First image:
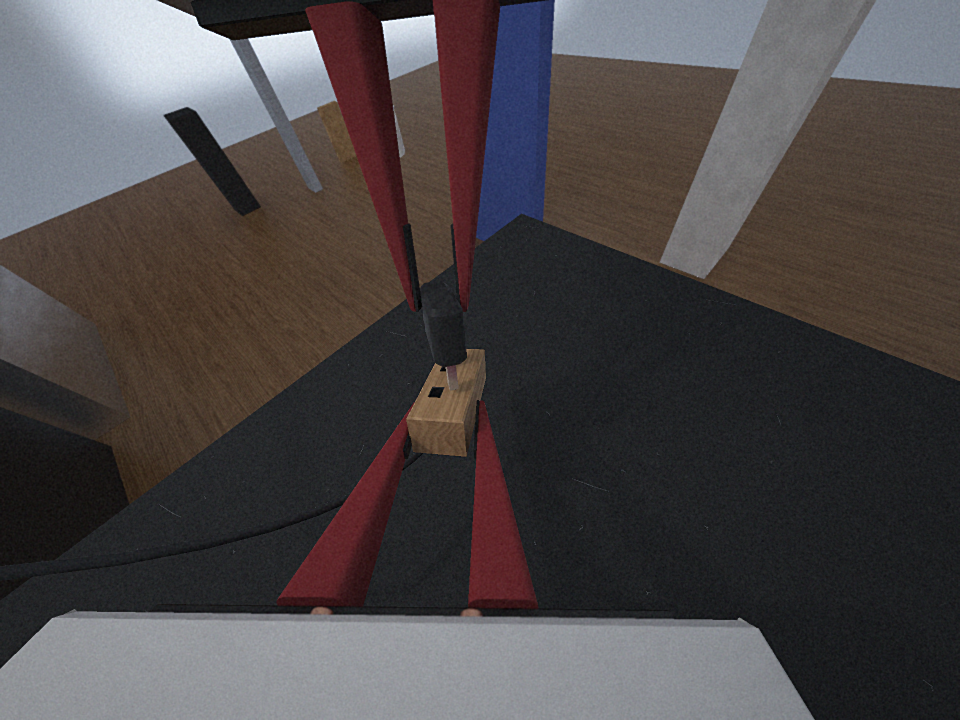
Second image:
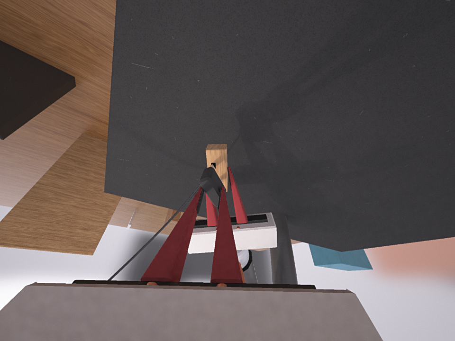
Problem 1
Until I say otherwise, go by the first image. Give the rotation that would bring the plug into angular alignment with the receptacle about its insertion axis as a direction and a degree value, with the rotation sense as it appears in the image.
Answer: clockwise 24 deg

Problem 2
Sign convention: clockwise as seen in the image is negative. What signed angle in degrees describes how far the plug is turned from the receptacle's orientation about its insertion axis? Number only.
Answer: 24

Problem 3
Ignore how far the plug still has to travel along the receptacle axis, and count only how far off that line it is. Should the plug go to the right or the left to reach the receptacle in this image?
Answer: The left

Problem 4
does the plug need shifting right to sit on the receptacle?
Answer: no

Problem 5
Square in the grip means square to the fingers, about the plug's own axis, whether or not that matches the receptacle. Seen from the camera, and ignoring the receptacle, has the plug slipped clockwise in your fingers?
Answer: No

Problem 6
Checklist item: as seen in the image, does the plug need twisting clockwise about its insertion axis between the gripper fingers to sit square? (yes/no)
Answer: Yes
